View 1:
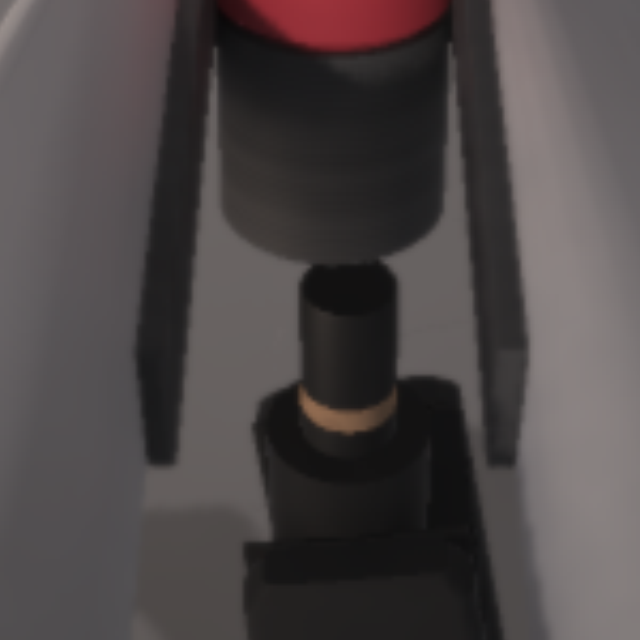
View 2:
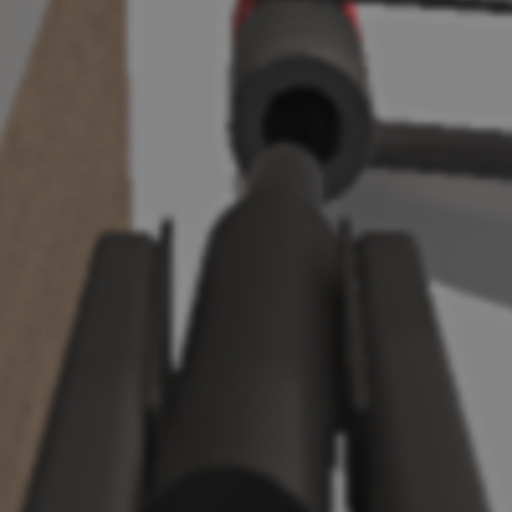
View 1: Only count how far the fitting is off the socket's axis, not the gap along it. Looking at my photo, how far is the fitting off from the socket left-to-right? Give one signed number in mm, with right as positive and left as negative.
+1 mm
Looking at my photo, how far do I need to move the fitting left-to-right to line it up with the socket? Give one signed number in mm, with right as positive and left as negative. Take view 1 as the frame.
-1 mm
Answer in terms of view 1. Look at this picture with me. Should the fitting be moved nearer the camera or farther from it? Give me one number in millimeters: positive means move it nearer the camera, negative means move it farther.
+1 mm
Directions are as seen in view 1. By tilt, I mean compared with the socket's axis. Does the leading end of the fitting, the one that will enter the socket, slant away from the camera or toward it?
toward
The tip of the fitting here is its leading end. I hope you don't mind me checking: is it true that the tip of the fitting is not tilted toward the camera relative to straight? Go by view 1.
No
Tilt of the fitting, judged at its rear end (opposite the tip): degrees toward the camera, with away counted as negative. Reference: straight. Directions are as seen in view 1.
-5°
